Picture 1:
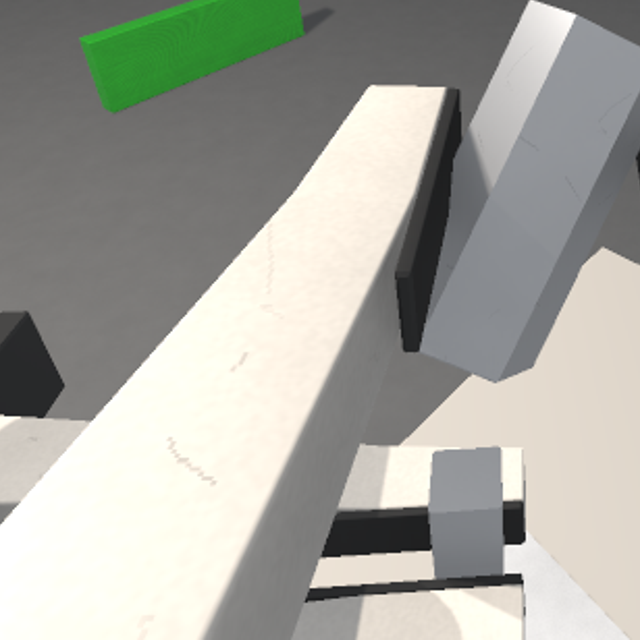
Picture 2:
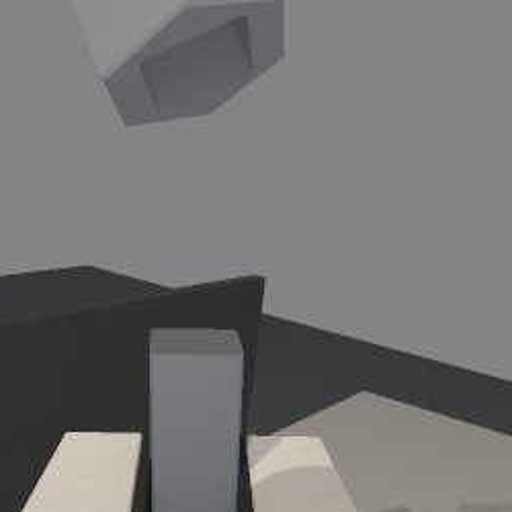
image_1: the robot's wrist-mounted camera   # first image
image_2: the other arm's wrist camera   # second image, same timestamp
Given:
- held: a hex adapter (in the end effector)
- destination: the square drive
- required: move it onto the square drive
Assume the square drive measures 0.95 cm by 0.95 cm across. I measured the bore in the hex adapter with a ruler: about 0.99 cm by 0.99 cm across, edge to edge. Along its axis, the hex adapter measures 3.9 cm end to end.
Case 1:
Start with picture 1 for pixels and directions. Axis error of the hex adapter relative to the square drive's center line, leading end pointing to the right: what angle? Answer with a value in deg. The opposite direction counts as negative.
-28
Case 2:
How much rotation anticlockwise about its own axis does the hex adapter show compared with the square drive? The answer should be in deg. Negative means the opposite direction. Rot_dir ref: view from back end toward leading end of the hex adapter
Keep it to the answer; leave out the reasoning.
-4
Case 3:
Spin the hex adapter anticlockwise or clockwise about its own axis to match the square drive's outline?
anticlockwise
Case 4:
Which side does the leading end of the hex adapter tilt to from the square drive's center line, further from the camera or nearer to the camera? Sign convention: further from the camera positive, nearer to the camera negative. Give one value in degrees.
-22
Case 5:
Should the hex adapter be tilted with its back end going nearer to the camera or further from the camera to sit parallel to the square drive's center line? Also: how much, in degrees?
22° nearer
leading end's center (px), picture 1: (458, 339)
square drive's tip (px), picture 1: (466, 478)
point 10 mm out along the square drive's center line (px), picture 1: (463, 427)
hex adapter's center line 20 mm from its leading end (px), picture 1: (531, 187)
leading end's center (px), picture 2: (199, 68)
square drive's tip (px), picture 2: (195, 341)
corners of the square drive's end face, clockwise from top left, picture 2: (150, 328), (236, 329), (244, 355), (149, 354)
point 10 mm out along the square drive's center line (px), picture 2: (196, 242)
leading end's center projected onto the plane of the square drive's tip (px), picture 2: (195, 341)
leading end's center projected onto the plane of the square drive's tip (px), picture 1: (465, 478)
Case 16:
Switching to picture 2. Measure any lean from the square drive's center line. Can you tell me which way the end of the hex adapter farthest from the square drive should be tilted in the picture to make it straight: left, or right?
Right
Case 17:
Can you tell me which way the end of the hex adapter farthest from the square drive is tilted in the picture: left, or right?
Left
